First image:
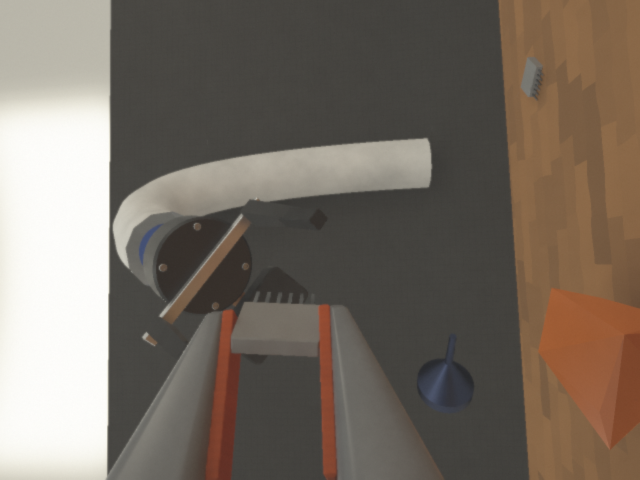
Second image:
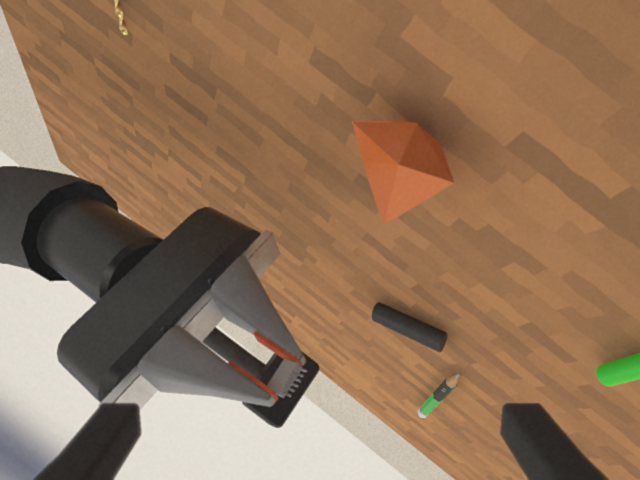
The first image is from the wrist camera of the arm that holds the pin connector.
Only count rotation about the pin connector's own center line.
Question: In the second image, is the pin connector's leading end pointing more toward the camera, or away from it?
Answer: toward

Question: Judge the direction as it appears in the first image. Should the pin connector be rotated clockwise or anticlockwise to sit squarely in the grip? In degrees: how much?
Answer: 6.1 degrees anticlockwise

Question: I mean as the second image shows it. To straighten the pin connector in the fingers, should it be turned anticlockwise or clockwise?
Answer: clockwise
